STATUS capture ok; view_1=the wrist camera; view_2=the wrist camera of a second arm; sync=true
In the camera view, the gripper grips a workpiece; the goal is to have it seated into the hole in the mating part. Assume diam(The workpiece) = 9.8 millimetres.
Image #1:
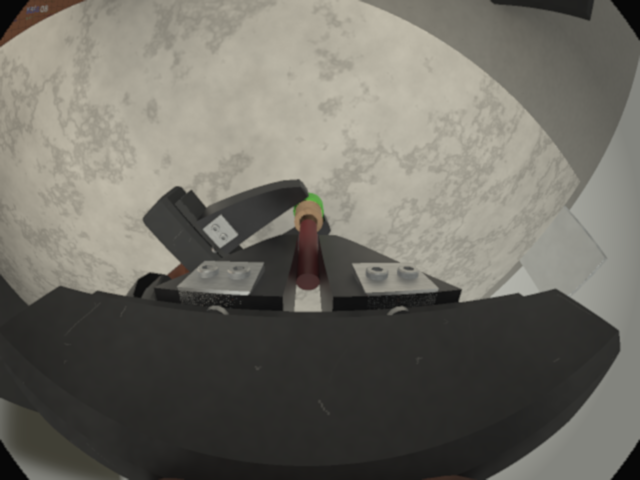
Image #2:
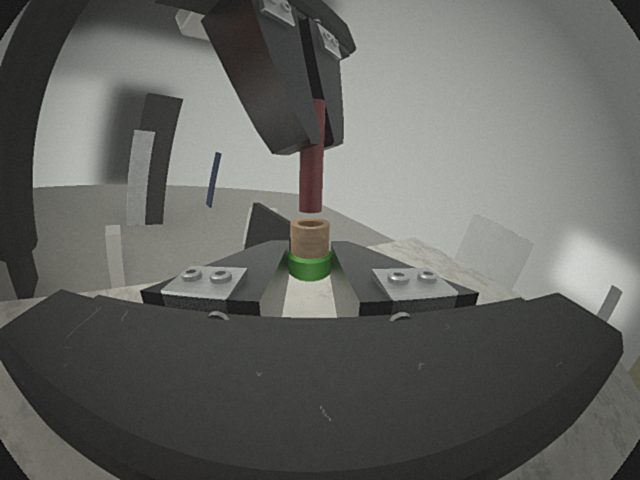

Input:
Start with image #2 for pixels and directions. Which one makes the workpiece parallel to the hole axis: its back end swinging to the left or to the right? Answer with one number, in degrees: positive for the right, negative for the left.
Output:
0
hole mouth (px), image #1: (308, 222)
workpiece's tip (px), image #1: (308, 226)
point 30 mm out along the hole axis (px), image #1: (308, 252)
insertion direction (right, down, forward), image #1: [-0.04, -0.55, 0.84]
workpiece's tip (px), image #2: (310, 210)
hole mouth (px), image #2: (310, 222)
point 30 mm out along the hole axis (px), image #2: (311, 151)
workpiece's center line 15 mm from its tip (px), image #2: (311, 175)
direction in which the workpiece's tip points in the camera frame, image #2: [-0.03, 0.94, 0.35]
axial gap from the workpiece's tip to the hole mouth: 5.4 mm
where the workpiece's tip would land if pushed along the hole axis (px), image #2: (310, 222)
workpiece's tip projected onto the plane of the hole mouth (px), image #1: (308, 222)
